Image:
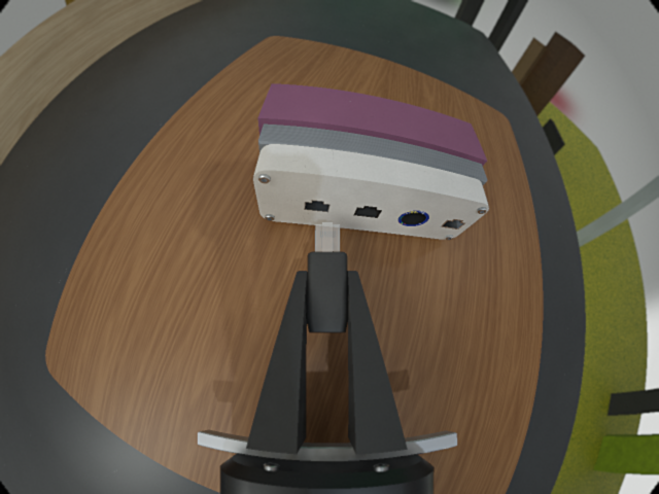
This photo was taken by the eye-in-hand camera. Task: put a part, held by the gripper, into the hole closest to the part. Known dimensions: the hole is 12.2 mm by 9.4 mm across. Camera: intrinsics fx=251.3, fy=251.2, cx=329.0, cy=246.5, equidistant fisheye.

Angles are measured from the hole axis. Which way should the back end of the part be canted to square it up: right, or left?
It should be canted left.
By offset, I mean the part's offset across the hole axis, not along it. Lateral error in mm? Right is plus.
6.0 mm
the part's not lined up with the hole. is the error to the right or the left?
to the right
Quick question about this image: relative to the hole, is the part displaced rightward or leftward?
It's displaced rightward.
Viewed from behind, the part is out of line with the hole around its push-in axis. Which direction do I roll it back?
Clockwise
